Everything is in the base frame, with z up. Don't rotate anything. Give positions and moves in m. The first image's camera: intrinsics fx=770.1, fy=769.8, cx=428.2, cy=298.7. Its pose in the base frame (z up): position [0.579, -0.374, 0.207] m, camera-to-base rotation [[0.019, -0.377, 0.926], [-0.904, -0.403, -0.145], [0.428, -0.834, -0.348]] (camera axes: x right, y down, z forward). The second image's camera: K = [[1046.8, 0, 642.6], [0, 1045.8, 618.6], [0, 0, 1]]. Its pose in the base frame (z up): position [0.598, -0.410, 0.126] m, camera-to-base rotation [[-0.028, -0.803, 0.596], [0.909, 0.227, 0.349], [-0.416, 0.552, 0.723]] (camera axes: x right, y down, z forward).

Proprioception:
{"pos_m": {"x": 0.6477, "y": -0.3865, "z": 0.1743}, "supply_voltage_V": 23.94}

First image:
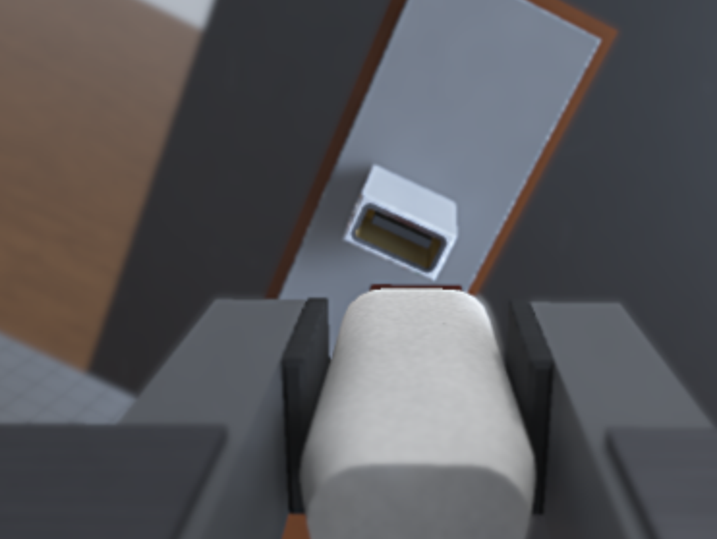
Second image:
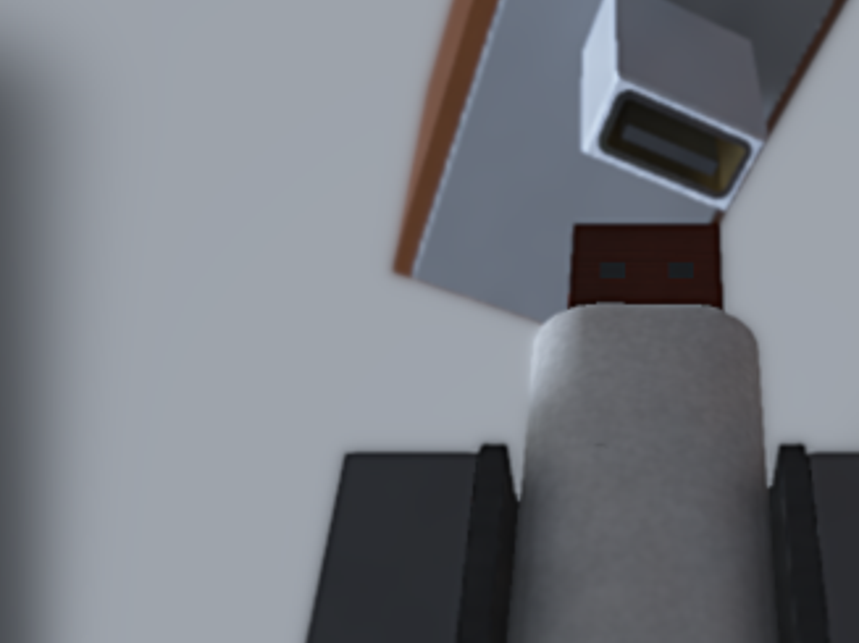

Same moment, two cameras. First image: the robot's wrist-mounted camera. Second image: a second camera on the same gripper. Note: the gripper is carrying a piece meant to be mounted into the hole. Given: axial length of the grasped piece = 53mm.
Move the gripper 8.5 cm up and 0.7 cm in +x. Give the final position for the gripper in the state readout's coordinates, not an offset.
{"x": 0.6547, "y": -0.3865, "z": 0.2593}
